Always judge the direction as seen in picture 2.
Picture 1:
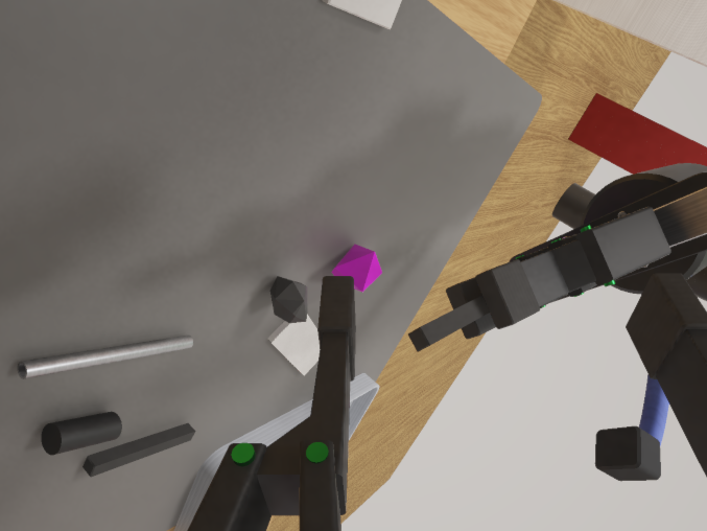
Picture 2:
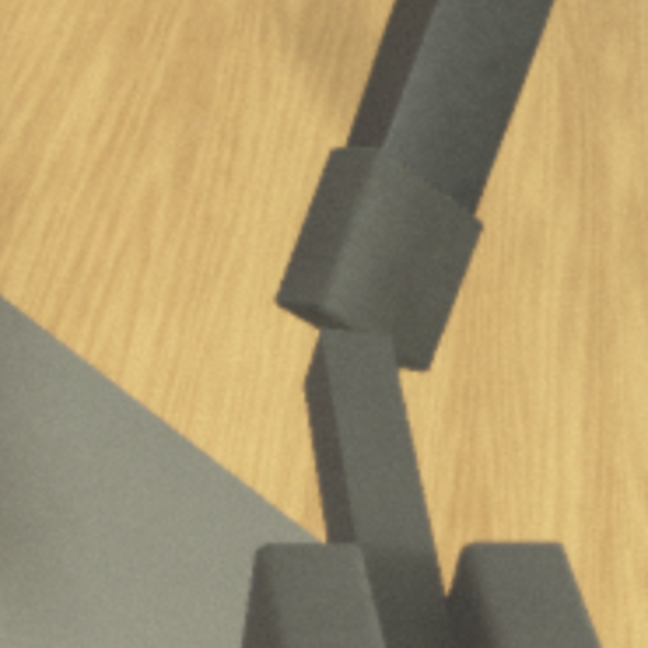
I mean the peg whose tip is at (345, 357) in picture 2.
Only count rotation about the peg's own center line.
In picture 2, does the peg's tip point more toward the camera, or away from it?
away

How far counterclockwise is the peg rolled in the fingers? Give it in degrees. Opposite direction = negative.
-6
